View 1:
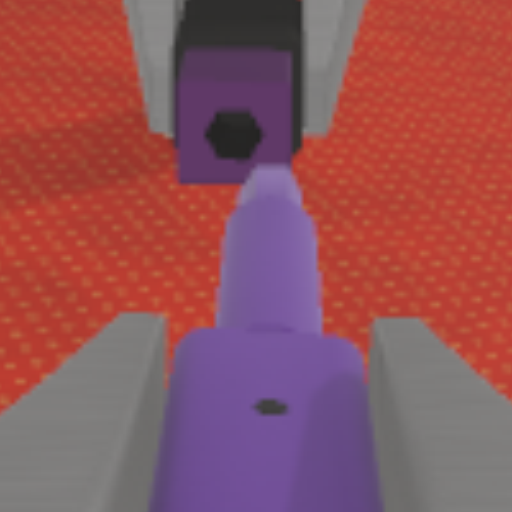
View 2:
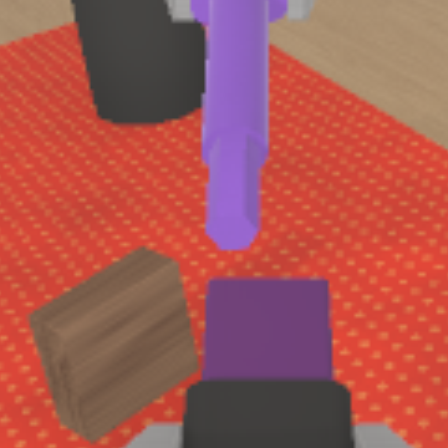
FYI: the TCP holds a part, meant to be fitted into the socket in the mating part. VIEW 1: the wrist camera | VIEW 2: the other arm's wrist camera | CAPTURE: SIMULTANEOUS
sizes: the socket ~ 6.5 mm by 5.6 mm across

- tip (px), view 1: (270, 191)
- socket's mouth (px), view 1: (234, 134)
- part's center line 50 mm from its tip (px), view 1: (268, 376)
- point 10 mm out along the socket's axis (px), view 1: (231, 160)
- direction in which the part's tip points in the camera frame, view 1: [0.01, -0.33, 0.94]
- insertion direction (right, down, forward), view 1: [0.01, -0.36, 0.93]
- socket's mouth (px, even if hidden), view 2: (267, 317)
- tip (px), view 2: (232, 232)
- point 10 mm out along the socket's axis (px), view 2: (267, 256)
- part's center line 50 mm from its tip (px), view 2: (238, 1)
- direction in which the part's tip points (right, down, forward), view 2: [0.00, 0.75, -0.66]
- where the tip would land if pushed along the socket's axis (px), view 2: (229, 328)
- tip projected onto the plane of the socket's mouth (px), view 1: (271, 148)
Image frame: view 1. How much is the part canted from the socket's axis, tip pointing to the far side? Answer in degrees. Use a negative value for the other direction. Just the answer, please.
2
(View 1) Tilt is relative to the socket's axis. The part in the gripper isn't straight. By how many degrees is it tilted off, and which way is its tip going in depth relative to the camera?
2°, tip away from the camera
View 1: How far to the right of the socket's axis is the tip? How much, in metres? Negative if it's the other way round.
0.0041
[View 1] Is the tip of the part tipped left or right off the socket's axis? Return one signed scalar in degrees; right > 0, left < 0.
0
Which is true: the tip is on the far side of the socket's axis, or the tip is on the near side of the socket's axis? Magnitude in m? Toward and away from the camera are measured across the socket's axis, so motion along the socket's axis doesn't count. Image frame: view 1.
far side, 0.0013 m
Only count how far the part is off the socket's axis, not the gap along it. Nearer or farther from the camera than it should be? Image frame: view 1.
farther
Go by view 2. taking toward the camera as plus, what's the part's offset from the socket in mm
-1.6 mm
